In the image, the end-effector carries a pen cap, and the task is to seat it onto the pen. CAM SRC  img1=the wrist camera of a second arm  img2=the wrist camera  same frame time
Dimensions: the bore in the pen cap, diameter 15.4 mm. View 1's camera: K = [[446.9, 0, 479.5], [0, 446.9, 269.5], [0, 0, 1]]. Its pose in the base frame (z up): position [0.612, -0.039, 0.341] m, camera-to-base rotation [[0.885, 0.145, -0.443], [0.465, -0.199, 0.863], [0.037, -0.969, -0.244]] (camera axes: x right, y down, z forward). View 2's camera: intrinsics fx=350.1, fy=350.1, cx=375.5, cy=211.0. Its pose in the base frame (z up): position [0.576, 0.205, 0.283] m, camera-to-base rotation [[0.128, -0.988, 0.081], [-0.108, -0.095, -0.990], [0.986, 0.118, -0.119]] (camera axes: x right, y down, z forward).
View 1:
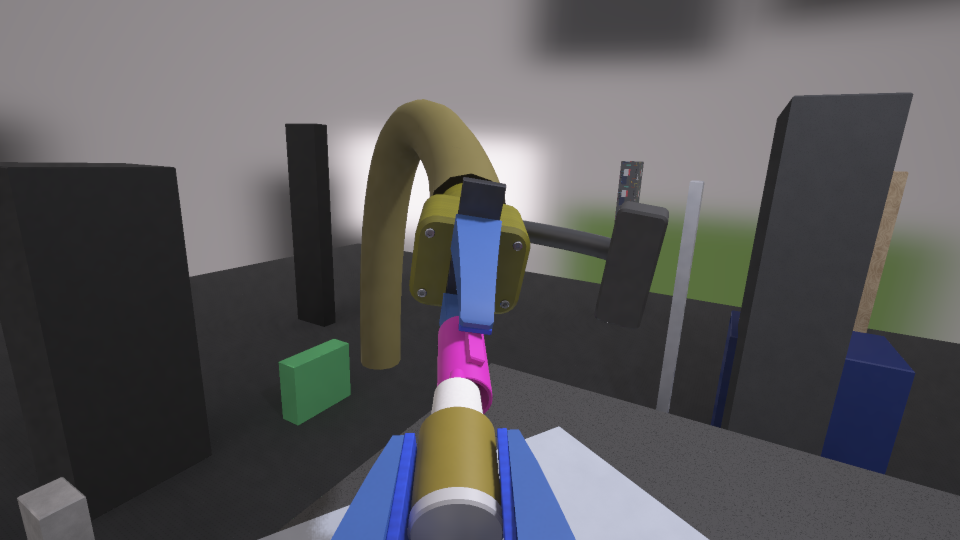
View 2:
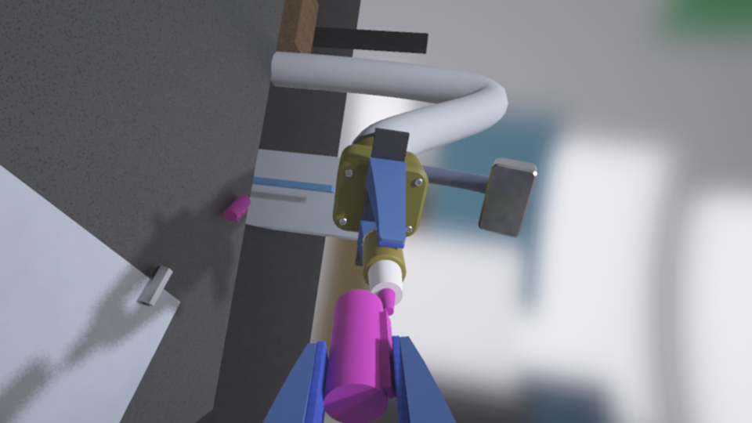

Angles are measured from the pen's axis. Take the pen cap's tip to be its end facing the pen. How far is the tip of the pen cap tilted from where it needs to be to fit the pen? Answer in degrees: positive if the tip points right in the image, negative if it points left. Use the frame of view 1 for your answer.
+2°
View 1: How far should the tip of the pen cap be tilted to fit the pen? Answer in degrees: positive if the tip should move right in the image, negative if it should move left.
-2°
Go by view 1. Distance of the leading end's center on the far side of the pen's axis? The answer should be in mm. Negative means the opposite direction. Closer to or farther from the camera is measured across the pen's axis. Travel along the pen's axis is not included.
11.3
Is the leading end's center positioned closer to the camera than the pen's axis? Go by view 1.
No
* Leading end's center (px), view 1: [465, 400]
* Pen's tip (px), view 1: [457, 374]
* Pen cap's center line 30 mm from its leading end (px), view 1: [461, 346]
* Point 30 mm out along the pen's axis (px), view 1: [457, 322]
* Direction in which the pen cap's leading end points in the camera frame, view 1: [0.07, 0.42, -0.91]
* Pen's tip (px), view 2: [388, 311]
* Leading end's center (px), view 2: [358, 307]
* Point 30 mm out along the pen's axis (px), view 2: [394, 380]
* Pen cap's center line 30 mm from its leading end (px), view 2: [356, 379]
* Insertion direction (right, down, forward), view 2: [-0.03, -0.44, 0.90]
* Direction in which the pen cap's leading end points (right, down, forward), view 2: [-0.02, -0.46, 0.89]
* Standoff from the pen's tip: 1.3 mm
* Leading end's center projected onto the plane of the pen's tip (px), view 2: [358, 305]
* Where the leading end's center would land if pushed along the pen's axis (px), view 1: [465, 403]
